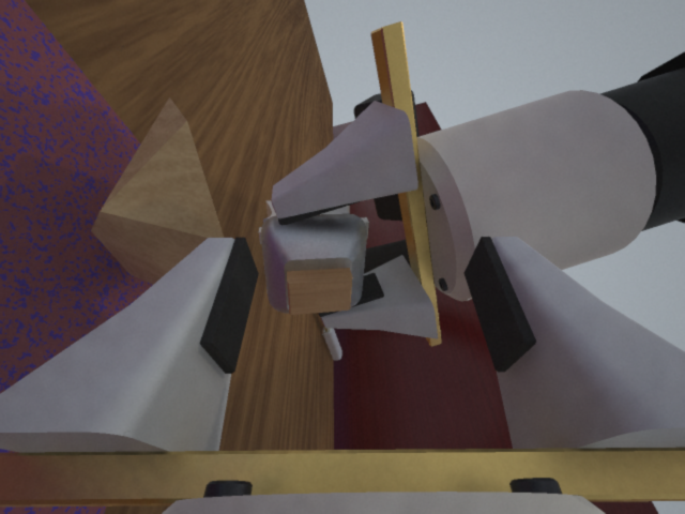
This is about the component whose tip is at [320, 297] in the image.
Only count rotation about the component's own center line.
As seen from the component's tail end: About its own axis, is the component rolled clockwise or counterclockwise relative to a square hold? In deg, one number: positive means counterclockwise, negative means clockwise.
+17
